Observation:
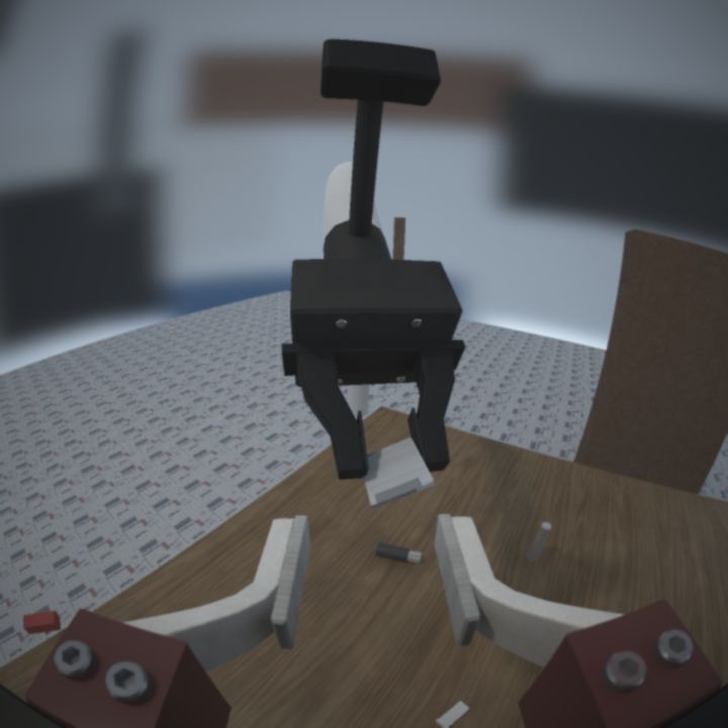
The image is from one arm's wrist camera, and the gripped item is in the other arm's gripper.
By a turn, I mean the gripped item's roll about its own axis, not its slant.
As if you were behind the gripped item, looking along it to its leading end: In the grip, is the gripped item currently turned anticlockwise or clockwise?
clockwise
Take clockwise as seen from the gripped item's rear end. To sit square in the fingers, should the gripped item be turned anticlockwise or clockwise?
anticlockwise
